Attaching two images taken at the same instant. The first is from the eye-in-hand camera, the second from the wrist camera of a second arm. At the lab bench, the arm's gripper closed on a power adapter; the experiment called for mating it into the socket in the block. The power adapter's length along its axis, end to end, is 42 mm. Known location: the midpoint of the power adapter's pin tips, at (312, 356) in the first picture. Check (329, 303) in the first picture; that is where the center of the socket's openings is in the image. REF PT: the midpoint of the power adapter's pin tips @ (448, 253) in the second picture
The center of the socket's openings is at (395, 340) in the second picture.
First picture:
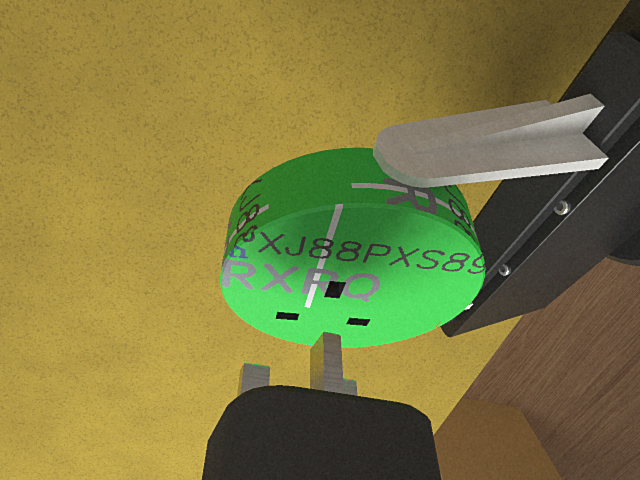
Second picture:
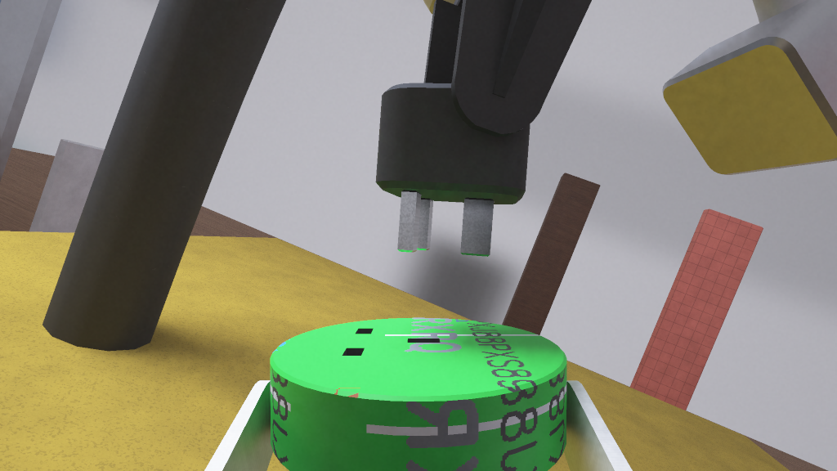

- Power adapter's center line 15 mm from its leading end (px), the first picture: (313, 424)
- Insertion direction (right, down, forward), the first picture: [0.00, -0.79, 0.61]
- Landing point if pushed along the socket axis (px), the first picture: (312, 273)
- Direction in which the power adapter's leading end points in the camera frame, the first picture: [0.00, -0.74, 0.67]

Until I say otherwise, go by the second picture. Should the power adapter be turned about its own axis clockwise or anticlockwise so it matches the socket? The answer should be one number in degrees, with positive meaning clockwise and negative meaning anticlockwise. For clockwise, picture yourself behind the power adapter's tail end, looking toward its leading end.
-10
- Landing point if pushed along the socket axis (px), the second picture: (448, 334)

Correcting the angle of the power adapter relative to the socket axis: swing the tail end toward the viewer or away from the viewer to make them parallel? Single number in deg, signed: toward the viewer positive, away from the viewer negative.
1
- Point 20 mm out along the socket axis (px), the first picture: (331, 370)

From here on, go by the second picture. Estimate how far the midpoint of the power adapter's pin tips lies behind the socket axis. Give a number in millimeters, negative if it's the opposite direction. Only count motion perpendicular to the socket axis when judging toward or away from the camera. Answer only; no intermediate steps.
7
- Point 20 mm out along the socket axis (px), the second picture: (395, 265)

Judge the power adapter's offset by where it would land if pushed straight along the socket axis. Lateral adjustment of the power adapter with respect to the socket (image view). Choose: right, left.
Left

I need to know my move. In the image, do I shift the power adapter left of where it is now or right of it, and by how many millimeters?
Left of it, 14 mm
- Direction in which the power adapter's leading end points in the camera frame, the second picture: [-0.07, 1.00, 0.00]
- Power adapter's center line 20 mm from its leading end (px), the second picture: (453, 182)

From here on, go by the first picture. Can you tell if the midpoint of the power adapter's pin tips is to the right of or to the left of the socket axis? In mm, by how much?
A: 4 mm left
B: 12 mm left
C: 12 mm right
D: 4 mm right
A

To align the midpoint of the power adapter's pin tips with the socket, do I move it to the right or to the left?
Right
